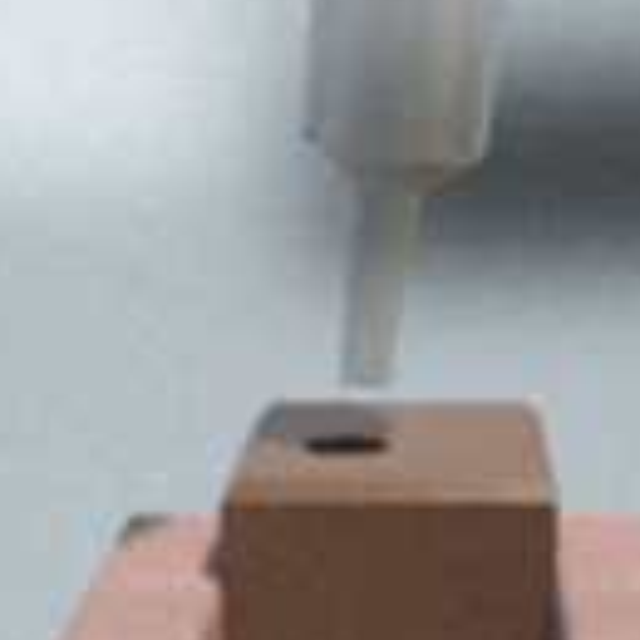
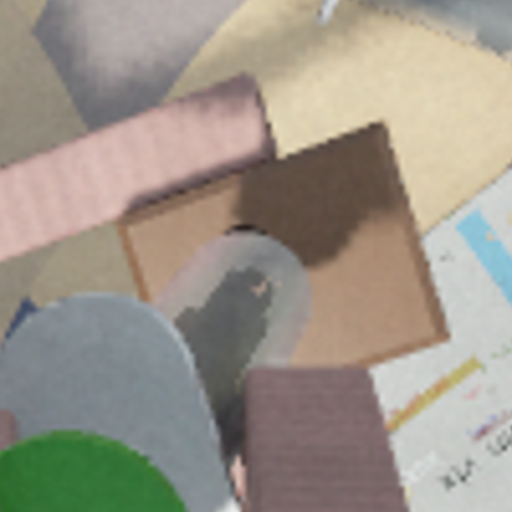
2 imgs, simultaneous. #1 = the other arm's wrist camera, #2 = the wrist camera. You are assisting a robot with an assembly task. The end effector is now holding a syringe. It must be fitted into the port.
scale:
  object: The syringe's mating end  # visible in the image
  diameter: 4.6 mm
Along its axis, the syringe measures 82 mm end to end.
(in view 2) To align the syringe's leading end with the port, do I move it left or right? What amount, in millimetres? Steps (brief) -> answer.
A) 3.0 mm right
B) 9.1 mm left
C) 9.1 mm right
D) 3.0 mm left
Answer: Tip at (270, 261), port at (243, 257)
Gap along the axis ≈ 4.1 mm
Pushed straight in, it lands at (273, 259)
Its miss has a component of 30.2 px right
Scale that way ≈ 10.11 px/mm
Offset = 30.2 / 10.11 = 3.0 mm
Answer: D
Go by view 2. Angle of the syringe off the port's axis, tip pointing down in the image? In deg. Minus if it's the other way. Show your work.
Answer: Tip at (270, 261)
50 mm back along its center line: (171, 406)
If it were straight, that would be at (225, 305)
The difference has a component of 103.3 px down in the image
At about 13.6 px/mm, that's 103.3 / 13.6 = 7.6 mm
Its tail end leans asin(7.6 / 50) = 9° that way, so its tip points up in the image
Answer: -9
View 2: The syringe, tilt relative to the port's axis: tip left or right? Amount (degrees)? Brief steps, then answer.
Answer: Tip at (270, 261)
50 mm back along its center line: (171, 406)
If it were straight, that would be at (225, 305)
The difference has a component of 50.7 px left
At about 13.5 px/mm, that's 50.7 / 13.5 = 3.8 mm
Its tail end leans asin(3.8 / 50) = 4° that way, so its tip points right
Answer: Right, 4°
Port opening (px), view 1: (346, 446)
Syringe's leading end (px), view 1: (363, 381)
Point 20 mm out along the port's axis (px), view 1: (345, 150)
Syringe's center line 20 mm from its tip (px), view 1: (397, 88)
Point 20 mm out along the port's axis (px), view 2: (225, 271)
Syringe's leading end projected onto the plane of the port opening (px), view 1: (363, 437)
